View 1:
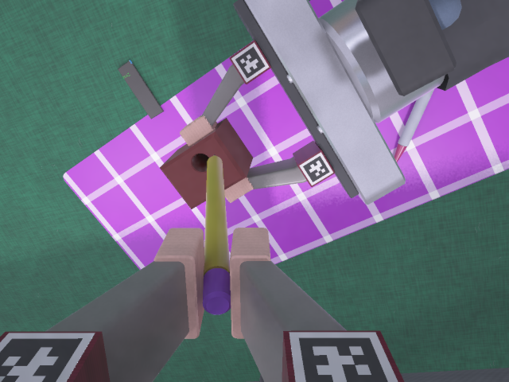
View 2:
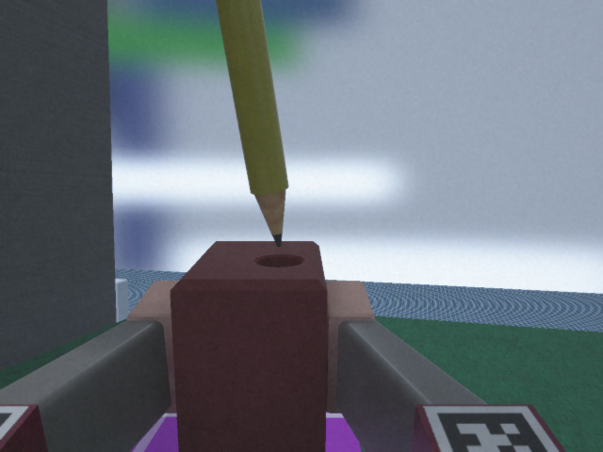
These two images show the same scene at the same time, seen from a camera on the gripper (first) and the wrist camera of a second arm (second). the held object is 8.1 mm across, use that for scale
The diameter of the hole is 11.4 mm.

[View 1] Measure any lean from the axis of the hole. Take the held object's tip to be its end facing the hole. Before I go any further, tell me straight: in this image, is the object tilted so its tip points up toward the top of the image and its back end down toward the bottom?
Yes

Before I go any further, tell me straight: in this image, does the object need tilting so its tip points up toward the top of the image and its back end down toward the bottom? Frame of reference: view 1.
No

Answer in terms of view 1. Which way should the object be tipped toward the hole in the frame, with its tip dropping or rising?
dropping

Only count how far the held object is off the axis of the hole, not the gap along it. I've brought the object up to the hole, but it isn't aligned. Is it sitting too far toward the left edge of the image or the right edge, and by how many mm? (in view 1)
The right edge, 9.6 mm

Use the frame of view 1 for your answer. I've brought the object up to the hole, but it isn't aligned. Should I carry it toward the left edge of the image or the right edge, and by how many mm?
The left edge, 9.6 mm

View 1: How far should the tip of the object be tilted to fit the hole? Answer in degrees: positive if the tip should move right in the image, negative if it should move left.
+12°

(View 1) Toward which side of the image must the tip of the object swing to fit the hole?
Right

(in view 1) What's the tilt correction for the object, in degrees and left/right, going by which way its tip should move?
12° right

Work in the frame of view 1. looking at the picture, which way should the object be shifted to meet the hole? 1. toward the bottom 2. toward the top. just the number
1
